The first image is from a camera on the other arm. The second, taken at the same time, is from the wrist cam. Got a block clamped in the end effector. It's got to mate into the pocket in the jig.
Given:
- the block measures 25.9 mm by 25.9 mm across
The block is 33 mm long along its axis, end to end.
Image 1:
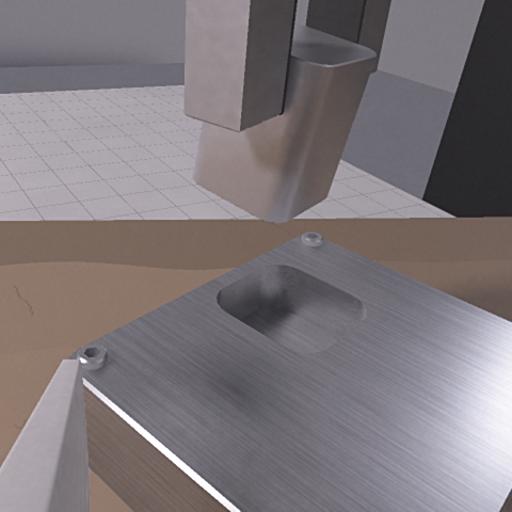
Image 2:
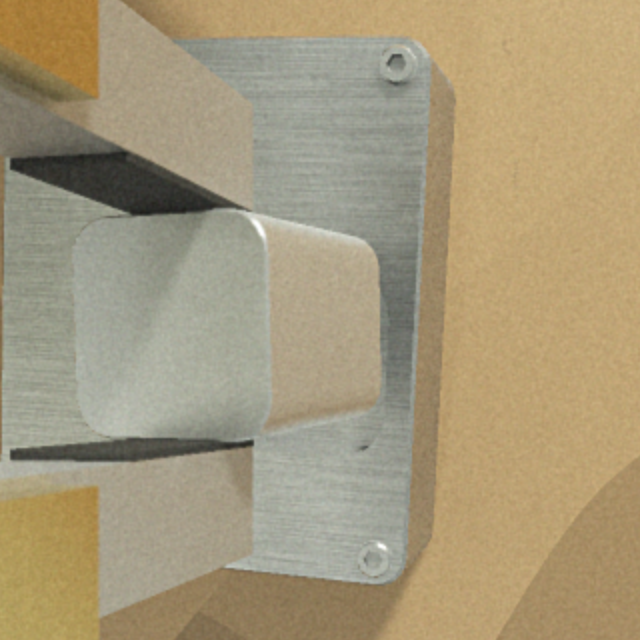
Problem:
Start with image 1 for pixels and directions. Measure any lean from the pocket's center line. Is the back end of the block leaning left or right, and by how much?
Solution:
Right, 6°
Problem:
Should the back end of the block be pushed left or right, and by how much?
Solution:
Left, 6°
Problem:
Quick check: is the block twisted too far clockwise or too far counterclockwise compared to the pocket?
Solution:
counterclockwise
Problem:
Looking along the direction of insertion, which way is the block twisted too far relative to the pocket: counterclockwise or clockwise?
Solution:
counterclockwise
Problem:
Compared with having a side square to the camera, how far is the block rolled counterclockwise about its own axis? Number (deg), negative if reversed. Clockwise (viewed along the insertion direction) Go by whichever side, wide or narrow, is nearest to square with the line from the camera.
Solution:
-28
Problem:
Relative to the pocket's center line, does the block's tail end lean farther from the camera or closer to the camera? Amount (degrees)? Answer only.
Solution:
closer, 4 degrees
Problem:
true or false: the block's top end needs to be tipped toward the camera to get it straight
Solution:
false
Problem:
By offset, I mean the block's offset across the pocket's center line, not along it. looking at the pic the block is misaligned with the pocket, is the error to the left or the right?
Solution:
to the left
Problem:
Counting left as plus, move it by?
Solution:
-13 mm
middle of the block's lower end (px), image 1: [260, 186]
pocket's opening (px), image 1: [291, 303]
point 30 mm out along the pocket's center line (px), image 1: [313, 197]
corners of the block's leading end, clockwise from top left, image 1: [183, 177], [248, 152], [334, 194], [276, 229]
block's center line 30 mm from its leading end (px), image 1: [295, 56]
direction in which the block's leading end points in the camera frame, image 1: [-0.17, 0.81, 0.57]
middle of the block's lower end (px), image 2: [298, 328]
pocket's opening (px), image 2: [298, 363]
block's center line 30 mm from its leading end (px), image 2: [183, 327]
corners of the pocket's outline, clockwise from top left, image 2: [217, 268], [391, 275], [382, 460], [211, 445]
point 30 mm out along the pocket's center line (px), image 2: [232, 371]
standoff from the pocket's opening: 31 mm
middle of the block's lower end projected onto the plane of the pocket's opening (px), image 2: [356, 326]
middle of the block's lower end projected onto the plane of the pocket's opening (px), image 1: [243, 295]
